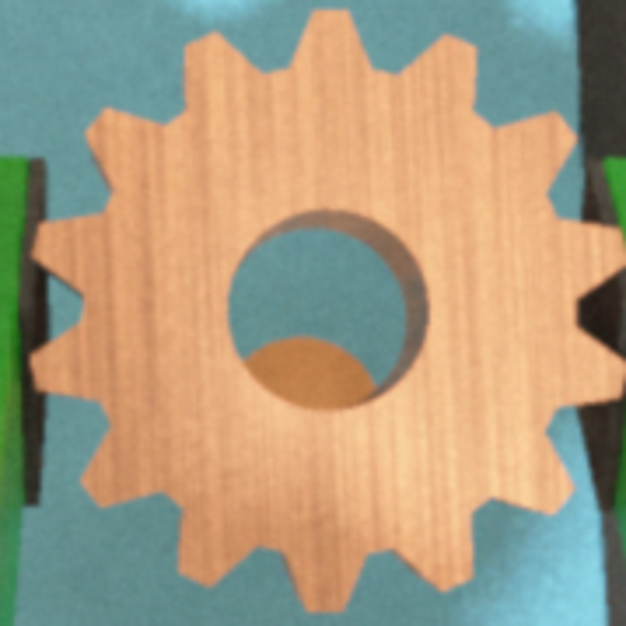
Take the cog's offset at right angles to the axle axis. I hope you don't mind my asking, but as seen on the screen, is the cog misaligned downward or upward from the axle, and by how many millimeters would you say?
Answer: Upward, 6.0 mm
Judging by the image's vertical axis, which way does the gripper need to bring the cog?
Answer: Down
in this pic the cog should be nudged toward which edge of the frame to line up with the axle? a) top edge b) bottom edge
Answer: b
